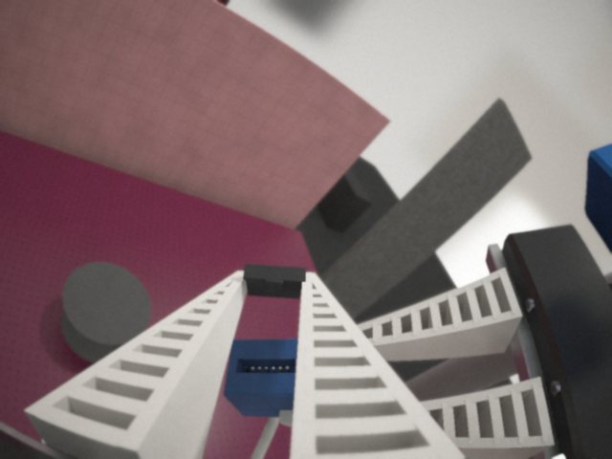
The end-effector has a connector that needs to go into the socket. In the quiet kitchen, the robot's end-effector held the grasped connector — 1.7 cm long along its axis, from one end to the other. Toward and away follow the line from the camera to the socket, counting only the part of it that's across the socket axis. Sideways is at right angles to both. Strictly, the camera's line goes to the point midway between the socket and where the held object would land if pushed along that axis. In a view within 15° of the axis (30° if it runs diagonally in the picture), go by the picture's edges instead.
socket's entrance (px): (265, 366)
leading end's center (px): (274, 291)
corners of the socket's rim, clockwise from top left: (237, 359), (295, 358), (295, 372), (235, 372)
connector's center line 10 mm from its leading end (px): (274, 280)
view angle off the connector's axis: 24.1 degrees
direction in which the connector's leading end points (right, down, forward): [-0.10, 0.58, 0.81]
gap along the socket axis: 0.4 cm
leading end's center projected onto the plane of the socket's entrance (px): (275, 297)

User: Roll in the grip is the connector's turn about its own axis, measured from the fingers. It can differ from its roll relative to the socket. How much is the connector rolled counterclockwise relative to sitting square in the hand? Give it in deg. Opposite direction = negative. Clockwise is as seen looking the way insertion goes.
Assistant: 0.0

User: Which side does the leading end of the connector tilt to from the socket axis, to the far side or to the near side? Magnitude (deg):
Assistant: 17.8 degrees to the far side

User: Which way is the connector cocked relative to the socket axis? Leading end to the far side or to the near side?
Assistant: far side

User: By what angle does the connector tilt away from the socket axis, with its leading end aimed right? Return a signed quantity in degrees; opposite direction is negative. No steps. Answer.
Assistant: -6.1

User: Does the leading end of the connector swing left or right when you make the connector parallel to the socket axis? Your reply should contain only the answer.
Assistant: right

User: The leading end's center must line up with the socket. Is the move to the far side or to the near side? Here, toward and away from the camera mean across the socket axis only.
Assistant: near side

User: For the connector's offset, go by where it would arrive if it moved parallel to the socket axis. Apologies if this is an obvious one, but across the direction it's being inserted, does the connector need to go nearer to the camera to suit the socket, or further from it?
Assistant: nearer

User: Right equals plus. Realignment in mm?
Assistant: -13 mm

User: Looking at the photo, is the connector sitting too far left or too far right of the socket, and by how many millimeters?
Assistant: Too far right, 13 mm

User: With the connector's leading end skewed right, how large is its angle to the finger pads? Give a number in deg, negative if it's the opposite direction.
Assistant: -5.6
